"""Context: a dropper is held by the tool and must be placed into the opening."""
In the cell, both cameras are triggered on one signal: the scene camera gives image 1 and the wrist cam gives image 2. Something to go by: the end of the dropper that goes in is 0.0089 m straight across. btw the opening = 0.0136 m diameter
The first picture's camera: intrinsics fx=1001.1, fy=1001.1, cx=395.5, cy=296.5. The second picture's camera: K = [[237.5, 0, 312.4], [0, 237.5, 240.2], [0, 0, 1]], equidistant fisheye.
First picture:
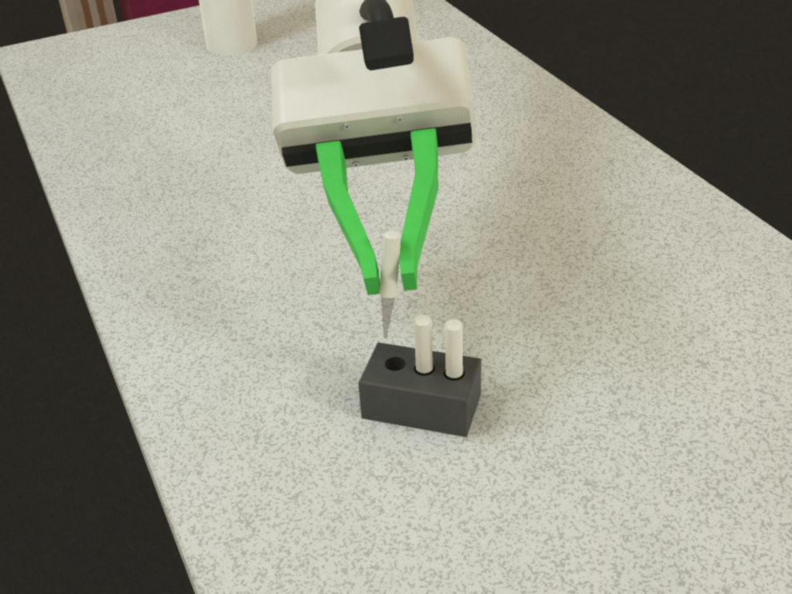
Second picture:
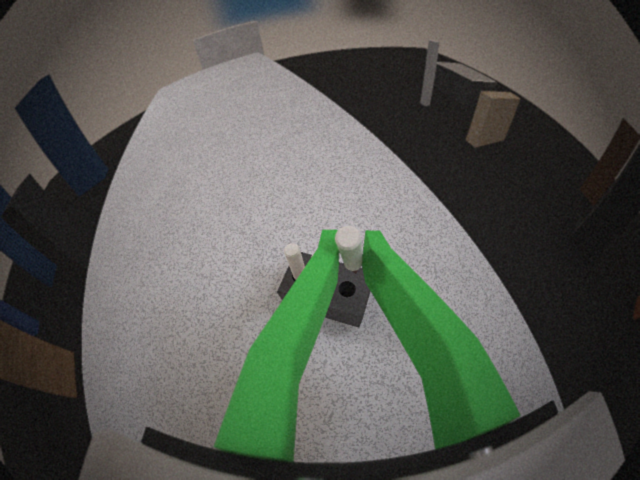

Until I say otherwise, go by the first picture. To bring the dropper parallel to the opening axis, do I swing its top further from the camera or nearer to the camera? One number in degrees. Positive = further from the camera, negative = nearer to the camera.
-13.0
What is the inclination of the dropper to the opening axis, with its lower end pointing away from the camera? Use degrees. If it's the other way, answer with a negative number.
-13.0
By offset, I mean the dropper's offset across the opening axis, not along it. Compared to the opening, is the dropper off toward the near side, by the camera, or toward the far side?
Toward the near side, 2.5 mm.
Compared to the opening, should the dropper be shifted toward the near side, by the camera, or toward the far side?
Toward the far side, 2.5 mm.
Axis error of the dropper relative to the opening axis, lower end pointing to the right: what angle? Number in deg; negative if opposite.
-6.8
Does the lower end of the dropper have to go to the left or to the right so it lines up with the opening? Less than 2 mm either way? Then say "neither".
Right
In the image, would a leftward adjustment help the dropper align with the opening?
No
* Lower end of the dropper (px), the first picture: [385, 337]
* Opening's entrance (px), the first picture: [395, 363]
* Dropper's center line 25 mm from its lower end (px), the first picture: [387, 301]
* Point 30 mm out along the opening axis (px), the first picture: [392, 327]
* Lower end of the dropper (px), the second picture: [355, 272]
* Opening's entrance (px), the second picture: [347, 289]
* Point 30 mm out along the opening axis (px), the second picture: [348, 272]
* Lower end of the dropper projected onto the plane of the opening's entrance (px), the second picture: [353, 285]
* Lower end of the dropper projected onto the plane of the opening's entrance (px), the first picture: [387, 366]
